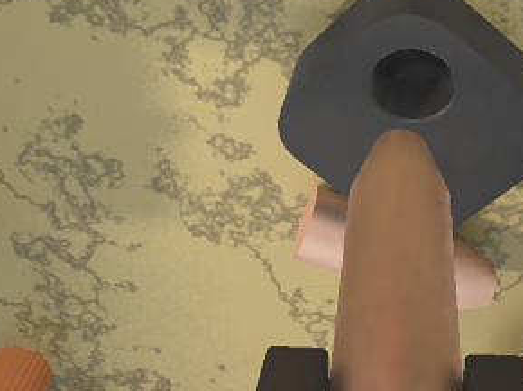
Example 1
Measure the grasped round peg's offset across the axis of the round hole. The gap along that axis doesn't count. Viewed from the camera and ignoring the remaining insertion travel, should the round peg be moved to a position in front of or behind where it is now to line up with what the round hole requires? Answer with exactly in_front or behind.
behind
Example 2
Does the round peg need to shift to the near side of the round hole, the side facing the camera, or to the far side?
far
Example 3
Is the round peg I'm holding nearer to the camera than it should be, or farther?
It's nearer than it should be.
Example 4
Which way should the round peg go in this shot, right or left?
It should go right.
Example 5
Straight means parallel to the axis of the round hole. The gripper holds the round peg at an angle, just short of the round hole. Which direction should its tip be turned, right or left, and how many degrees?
Right, 2 degrees
